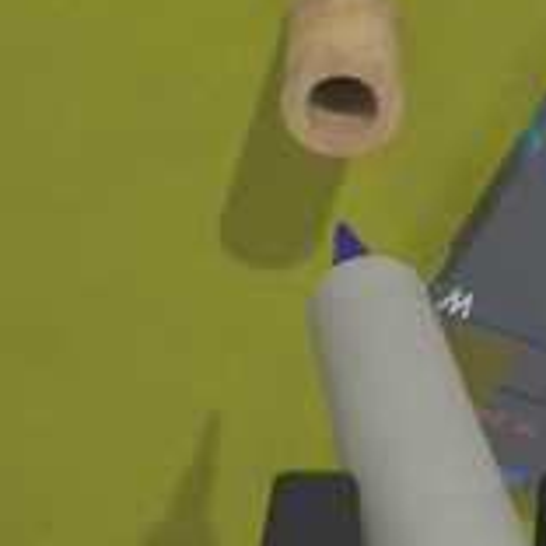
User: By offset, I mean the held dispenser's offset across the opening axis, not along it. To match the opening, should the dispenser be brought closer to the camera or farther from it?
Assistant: Closer
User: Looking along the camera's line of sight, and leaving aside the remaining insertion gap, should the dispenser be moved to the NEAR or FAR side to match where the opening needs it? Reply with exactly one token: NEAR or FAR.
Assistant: NEAR
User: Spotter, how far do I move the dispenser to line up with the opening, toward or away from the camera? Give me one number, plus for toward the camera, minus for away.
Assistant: +5 mm
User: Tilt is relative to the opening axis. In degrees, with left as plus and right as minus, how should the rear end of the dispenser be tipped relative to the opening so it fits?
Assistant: +7°
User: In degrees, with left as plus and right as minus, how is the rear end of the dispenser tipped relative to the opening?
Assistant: -7°
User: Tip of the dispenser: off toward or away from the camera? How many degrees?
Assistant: Away, 14°
